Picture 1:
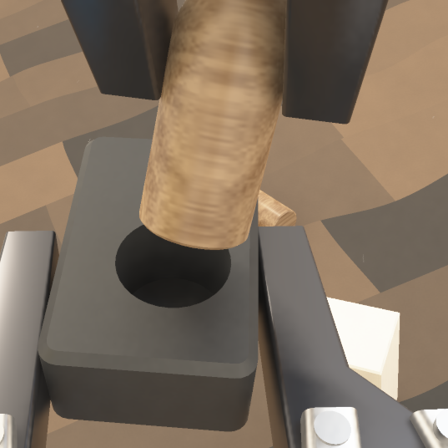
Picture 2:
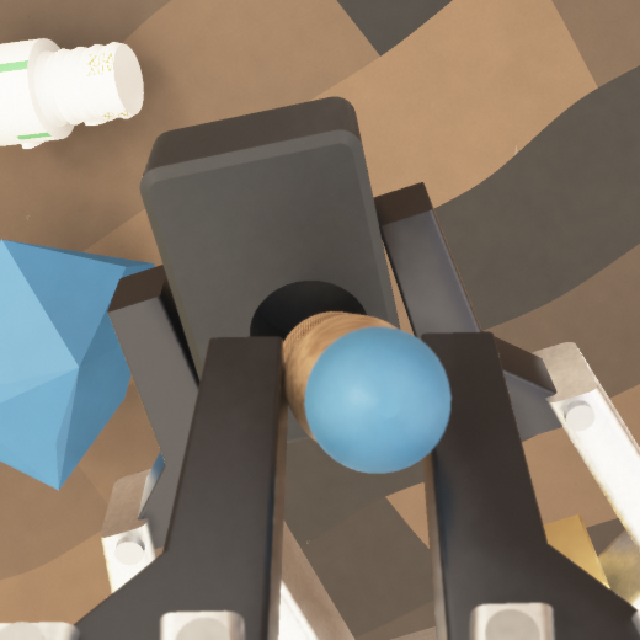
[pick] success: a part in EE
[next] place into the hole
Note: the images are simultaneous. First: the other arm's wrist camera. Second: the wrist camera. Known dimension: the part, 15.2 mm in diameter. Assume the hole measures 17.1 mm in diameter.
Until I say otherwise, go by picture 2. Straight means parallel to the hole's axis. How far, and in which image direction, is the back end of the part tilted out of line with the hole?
5° to the right

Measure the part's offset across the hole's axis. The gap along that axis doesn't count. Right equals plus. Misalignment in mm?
2.9 mm

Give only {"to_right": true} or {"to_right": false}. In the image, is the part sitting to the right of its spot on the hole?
{"to_right": true}

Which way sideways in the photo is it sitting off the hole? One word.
right

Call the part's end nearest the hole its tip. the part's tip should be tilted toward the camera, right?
yes

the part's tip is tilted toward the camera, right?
no
